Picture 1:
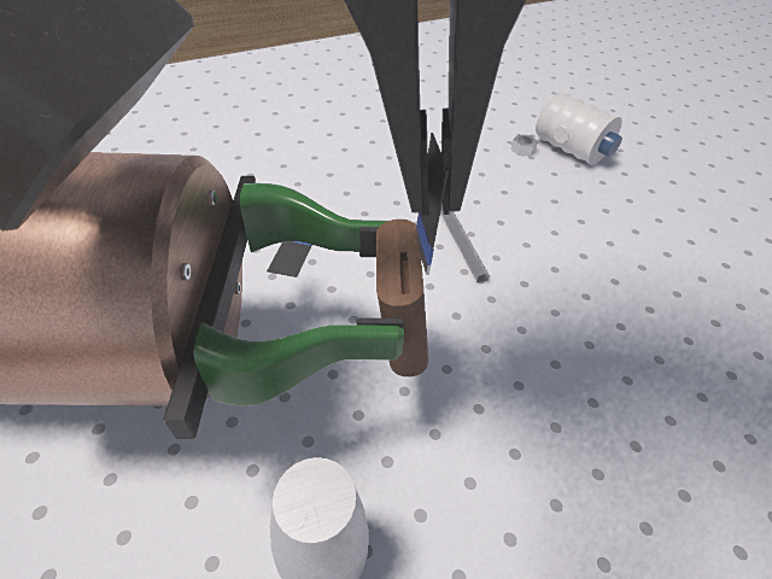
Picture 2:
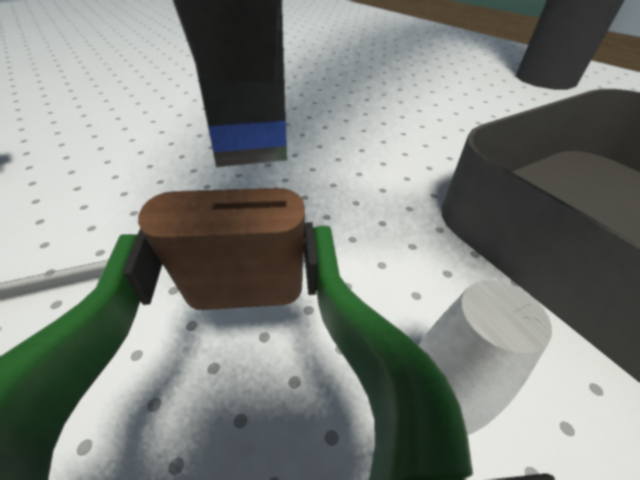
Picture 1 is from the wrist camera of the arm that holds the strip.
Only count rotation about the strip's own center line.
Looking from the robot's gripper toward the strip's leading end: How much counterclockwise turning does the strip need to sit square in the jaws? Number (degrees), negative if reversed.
-11.0

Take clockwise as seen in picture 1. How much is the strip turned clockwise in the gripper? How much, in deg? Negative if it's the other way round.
-11.0

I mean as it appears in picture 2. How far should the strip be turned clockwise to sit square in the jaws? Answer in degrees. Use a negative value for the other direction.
+11.0

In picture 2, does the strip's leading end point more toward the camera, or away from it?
Away
